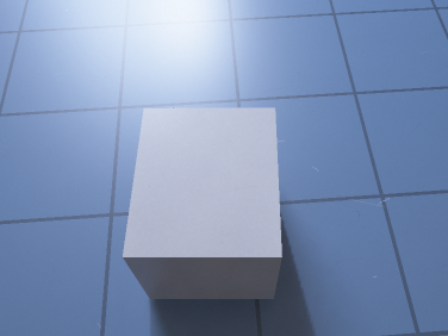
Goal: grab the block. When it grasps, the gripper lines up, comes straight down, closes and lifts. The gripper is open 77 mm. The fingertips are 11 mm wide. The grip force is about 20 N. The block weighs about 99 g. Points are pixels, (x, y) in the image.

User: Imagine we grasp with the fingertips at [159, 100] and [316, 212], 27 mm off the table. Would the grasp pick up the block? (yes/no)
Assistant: no
